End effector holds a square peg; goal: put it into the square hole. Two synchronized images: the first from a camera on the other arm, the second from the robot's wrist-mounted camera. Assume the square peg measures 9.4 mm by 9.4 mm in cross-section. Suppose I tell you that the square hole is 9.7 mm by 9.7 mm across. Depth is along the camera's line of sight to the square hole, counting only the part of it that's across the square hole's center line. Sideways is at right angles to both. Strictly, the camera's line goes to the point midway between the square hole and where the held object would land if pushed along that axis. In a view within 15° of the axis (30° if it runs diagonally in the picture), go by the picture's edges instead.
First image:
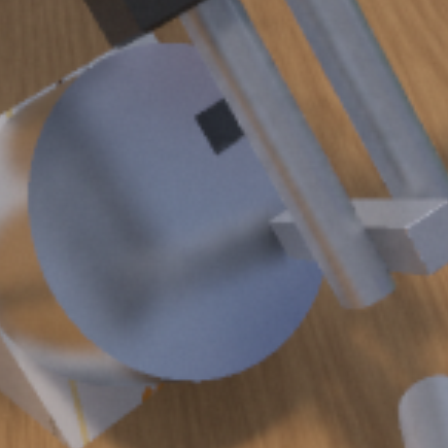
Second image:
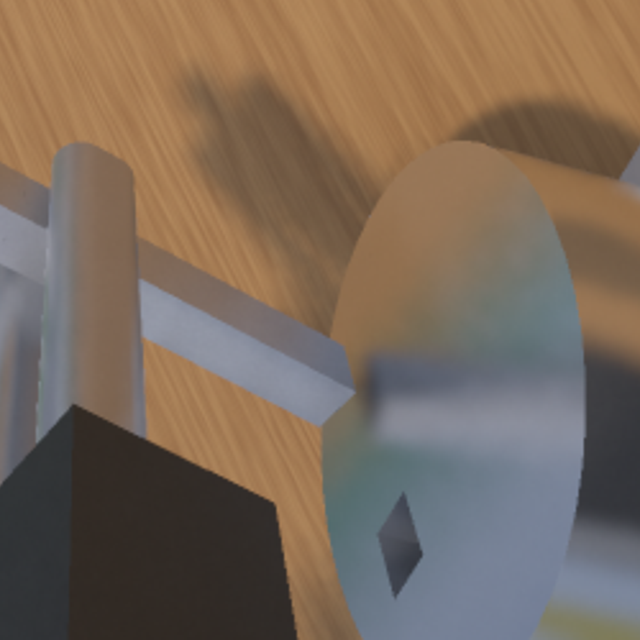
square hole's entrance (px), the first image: (221, 125)
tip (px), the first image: (296, 228)
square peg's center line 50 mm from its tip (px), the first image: (384, 234)
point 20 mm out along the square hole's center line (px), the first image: (268, 106)
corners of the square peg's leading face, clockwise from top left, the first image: (268, 221), (303, 199), (323, 235), (288, 258)
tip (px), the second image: (332, 386)
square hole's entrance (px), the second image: (399, 544)
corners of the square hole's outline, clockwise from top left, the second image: (404, 490), (423, 555), (394, 600), (377, 534)
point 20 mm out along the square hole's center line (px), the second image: (266, 515)
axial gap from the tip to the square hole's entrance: 3.2 mm
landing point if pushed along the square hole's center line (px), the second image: (351, 390)
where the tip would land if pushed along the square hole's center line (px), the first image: (288, 230)
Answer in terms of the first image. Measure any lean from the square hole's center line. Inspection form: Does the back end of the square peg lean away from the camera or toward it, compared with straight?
The back end leans 15.5° toward the camera.
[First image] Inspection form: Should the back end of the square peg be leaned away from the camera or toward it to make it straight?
The back end should be leaned 15.5° away from the camera.
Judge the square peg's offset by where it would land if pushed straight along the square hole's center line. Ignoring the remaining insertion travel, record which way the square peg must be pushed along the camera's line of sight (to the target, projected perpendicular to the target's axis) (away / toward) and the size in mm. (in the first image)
Toward, 8.2 mm
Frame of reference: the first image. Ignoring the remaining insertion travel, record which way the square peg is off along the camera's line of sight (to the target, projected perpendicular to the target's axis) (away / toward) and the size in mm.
Away, 8.2 mm
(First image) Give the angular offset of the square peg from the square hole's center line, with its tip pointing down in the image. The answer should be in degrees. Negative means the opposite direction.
-4.5
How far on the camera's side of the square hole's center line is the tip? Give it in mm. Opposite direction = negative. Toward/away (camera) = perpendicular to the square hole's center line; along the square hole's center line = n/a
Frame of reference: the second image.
-19.8
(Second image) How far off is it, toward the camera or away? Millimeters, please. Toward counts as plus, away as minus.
-19.8 mm
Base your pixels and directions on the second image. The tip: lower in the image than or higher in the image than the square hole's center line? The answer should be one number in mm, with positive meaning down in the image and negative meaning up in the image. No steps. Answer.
-19.2
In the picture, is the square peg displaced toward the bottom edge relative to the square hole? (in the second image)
No
